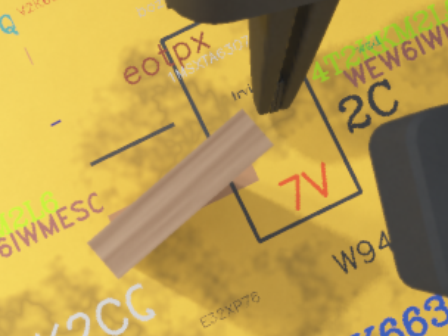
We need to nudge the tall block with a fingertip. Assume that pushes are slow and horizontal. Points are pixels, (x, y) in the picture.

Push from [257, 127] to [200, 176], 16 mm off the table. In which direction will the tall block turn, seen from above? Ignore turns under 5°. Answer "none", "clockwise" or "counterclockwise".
none
